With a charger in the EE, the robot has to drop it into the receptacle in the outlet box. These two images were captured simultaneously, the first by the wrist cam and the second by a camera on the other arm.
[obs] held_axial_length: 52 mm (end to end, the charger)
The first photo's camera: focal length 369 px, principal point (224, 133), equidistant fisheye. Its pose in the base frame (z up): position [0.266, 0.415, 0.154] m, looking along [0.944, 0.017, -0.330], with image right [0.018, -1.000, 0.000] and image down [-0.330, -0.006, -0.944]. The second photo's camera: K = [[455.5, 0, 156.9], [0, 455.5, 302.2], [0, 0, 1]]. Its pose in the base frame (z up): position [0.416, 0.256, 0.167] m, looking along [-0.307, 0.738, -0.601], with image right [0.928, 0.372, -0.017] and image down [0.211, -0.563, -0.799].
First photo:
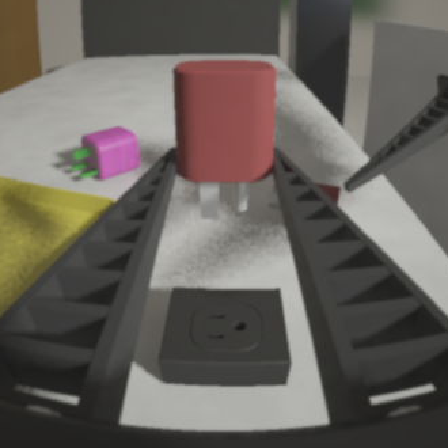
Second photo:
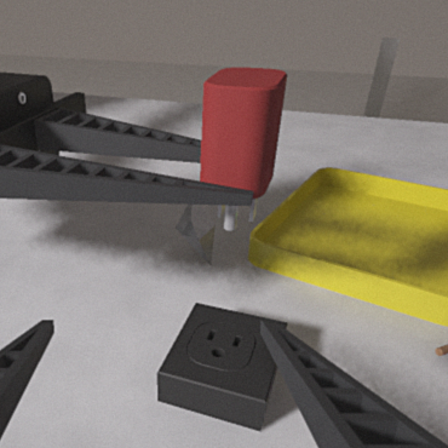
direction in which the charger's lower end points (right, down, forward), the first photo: [0.00, 0.94, 0.33]
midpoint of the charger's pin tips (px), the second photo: (233, 222)
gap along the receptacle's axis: 64.2 mm
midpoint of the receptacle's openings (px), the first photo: (226, 325)
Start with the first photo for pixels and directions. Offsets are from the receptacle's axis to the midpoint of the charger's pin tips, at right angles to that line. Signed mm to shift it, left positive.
-1.0 mm
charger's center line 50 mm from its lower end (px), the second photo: (246, 83)
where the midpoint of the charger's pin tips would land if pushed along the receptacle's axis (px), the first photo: (224, 325)
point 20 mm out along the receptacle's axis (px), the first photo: (226, 295)
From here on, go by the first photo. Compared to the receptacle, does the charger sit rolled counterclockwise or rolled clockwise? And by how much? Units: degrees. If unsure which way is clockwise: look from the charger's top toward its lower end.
counterclockwise, 1 degree
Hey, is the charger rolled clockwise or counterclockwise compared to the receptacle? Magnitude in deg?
counterclockwise, 1 degree
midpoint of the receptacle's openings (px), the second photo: (221, 344)
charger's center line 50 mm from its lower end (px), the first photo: (224, 71)
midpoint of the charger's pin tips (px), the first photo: (224, 209)
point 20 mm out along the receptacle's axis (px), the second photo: (224, 311)
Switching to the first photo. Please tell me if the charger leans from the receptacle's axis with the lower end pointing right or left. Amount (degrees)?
0 degrees
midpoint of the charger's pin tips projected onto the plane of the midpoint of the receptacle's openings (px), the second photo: (222, 343)
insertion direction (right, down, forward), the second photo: [0.02, 0.80, 0.60]
